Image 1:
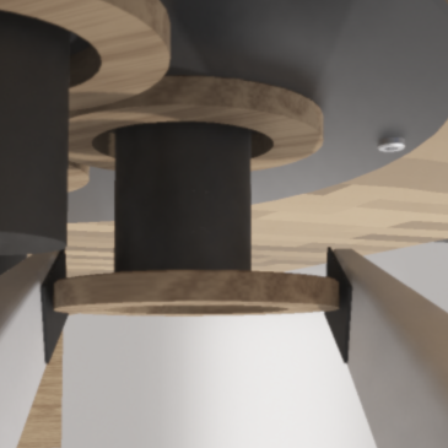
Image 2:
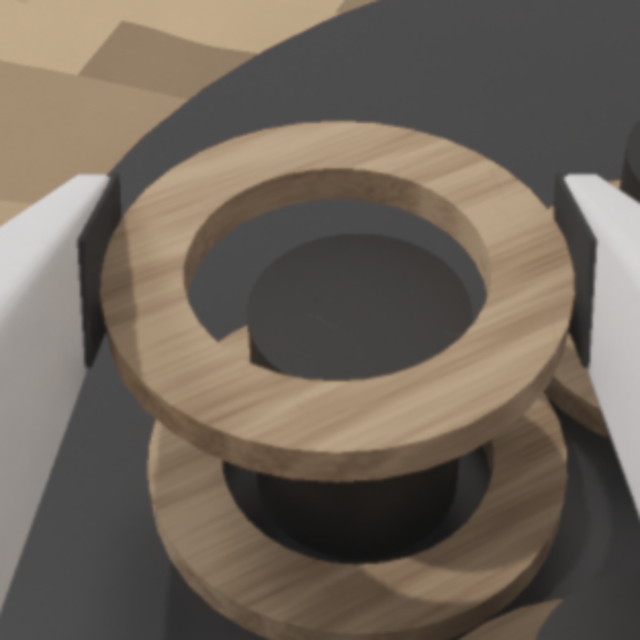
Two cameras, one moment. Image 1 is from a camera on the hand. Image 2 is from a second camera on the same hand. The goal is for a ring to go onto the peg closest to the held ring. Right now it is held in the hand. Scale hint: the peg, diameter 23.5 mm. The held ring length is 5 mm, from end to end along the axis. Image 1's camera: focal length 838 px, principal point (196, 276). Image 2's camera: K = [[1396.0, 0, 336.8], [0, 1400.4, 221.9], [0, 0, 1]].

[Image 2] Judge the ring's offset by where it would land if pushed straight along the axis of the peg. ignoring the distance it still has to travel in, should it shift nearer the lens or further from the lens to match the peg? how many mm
nearer the lens, 1 mm
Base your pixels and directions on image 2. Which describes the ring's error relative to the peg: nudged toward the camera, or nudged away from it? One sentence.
It's nudged away from the camera.
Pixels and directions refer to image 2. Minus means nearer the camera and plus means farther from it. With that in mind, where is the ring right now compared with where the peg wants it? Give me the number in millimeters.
+1 mm
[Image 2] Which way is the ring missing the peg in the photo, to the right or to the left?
It's missing it to the left.
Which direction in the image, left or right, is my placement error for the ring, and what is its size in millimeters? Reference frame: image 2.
Left, 2 mm
